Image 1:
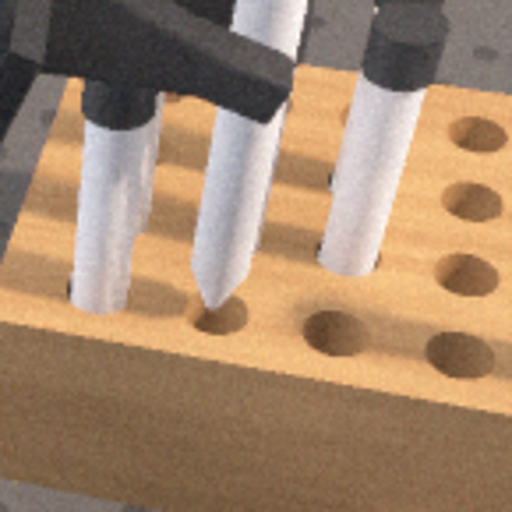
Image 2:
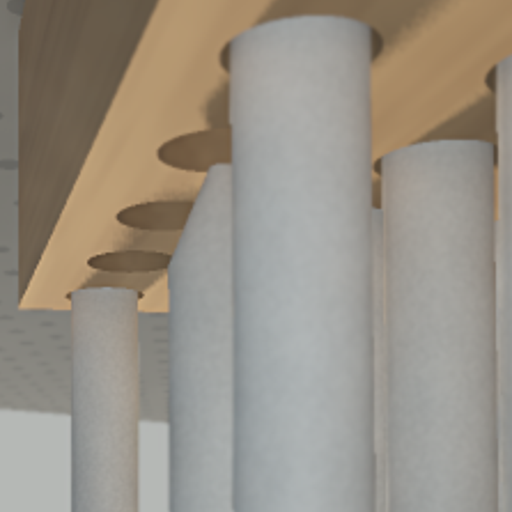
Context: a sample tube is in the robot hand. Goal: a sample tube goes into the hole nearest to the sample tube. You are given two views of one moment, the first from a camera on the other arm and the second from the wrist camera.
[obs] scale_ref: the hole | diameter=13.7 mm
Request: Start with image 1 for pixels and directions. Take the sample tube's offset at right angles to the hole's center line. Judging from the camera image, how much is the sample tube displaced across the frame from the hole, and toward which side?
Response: 1.0 mm toward the left
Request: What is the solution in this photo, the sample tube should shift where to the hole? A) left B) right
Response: B
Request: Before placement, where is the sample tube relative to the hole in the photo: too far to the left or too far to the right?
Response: It's too far to the left.
